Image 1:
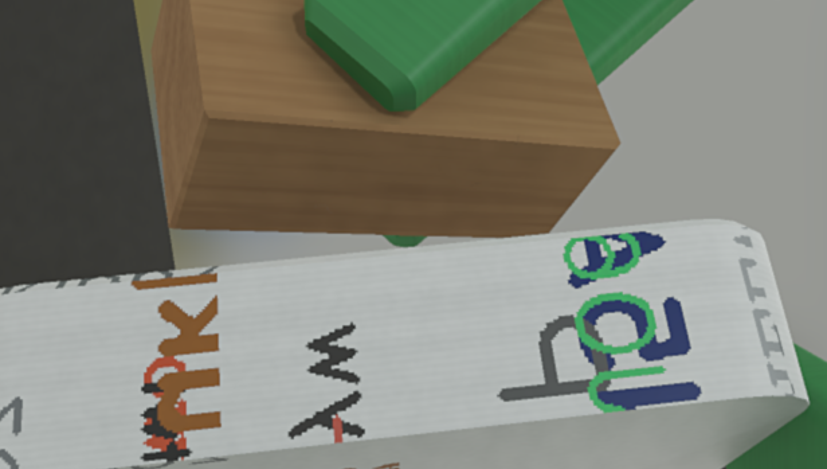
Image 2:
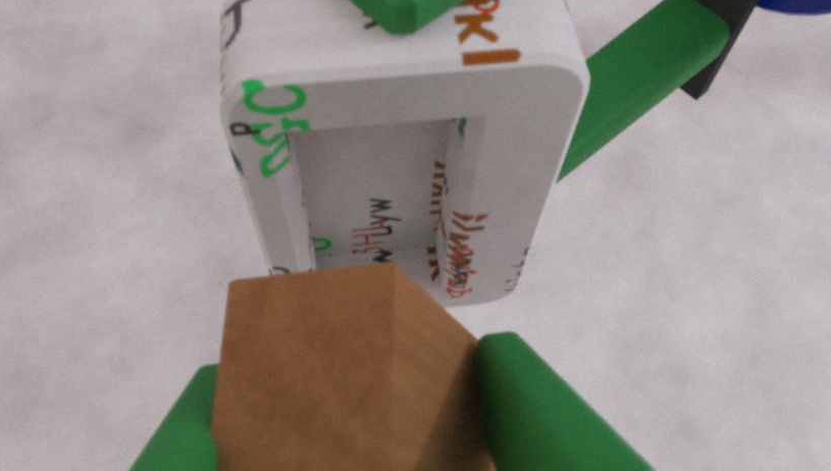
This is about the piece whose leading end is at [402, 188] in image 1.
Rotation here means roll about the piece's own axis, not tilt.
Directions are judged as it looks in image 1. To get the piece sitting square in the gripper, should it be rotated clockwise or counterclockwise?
counterclockwise

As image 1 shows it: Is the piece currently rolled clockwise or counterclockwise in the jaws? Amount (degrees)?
clockwise, 22.6°
